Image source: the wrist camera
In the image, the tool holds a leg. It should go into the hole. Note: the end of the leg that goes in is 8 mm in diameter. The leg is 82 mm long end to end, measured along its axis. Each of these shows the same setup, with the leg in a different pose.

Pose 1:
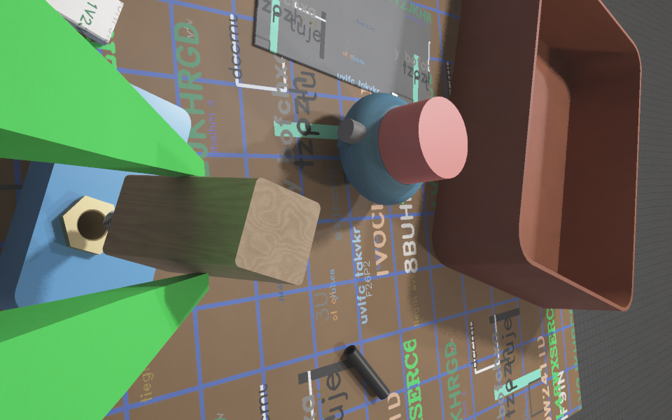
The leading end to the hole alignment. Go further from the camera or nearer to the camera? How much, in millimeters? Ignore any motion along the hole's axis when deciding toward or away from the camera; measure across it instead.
Nearer, 2.7 mm
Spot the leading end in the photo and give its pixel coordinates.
(115, 222)
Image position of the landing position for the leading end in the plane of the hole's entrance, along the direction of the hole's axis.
(100, 224)
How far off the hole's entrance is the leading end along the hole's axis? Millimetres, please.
10.8 mm

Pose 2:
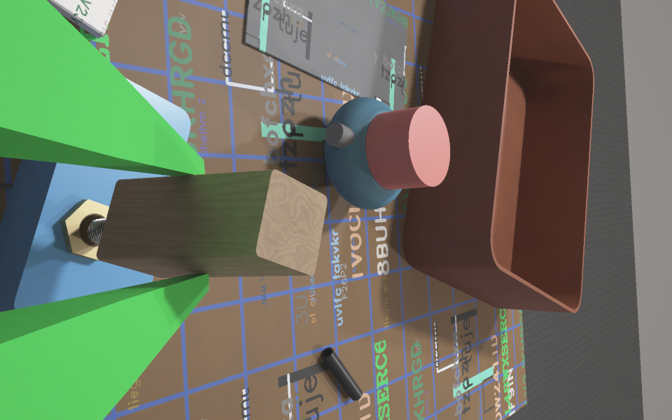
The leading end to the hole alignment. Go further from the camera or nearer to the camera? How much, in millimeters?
Nearer, 0.2 mm
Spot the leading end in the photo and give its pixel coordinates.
(99, 231)
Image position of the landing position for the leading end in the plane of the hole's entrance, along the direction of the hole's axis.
(95, 231)
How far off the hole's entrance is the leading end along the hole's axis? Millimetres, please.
2.1 mm

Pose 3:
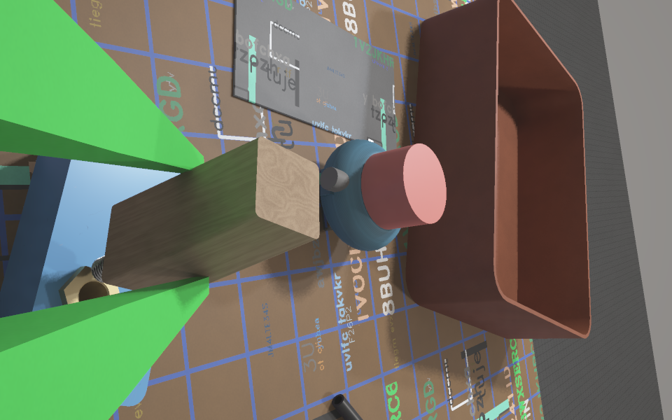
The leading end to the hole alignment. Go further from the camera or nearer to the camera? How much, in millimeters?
Nearer, 1.6 mm
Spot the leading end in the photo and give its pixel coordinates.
(102, 270)
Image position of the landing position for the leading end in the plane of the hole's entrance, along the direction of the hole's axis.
(96, 271)
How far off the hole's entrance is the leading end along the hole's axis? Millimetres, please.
3.4 mm

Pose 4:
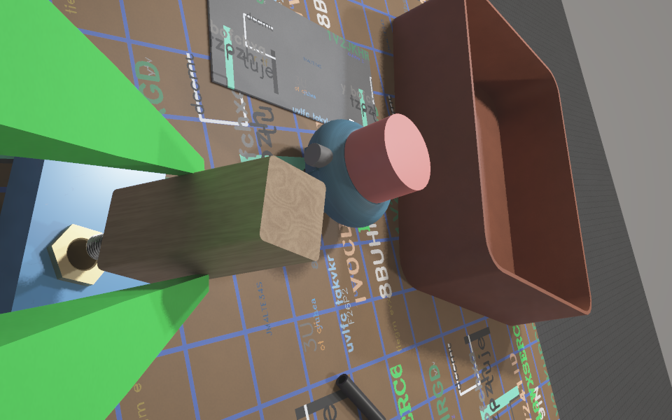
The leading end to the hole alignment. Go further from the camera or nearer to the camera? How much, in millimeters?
Nearer, 2.8 mm
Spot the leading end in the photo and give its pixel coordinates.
(97, 247)
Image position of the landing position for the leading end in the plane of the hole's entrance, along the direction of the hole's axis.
(90, 250)
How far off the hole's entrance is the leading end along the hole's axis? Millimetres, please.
4.0 mm

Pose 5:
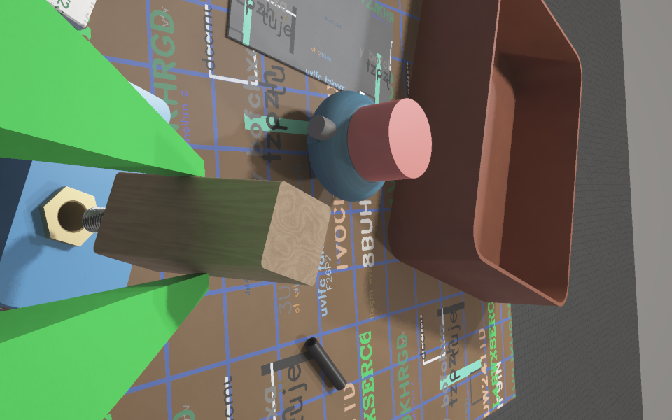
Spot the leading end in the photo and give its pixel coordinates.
(93, 219)
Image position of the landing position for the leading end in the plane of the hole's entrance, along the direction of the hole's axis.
(73, 221)
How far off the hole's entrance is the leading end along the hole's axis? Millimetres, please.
11.9 mm

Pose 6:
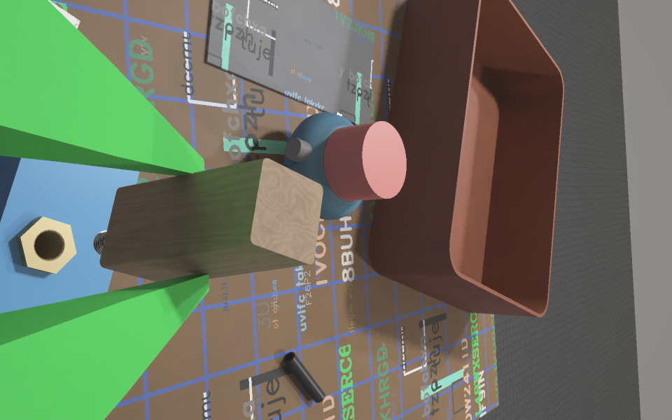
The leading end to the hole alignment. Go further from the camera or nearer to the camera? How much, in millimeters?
Nearer, 4.0 mm
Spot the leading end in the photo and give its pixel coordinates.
(104, 243)
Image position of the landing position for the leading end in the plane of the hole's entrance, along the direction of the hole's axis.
(61, 244)
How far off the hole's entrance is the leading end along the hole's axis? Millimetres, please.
27.2 mm
